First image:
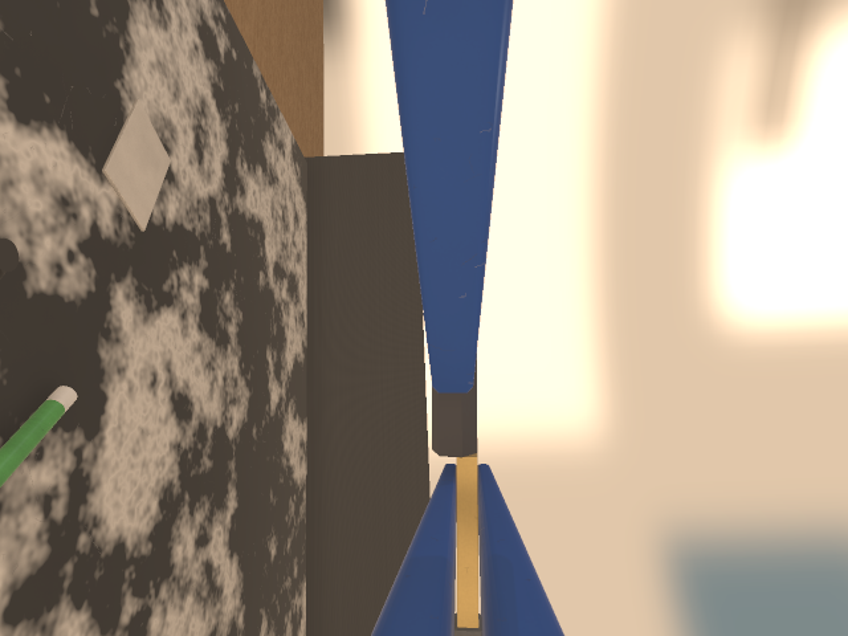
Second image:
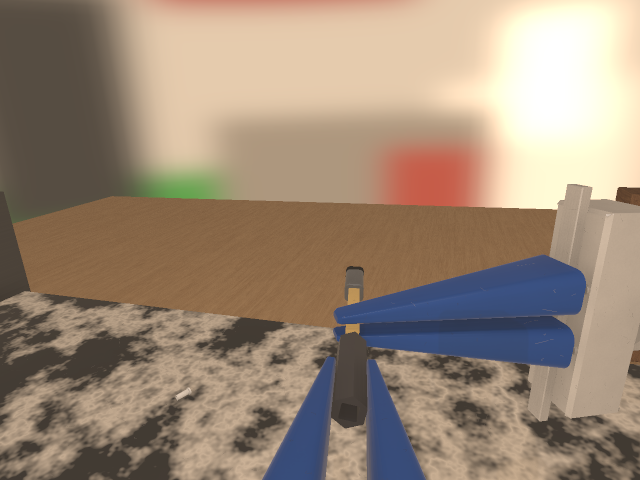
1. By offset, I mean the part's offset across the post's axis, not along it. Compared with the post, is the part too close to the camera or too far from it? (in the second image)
Too far

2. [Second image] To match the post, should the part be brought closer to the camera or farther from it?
Closer

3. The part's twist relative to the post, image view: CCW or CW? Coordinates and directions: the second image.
CW
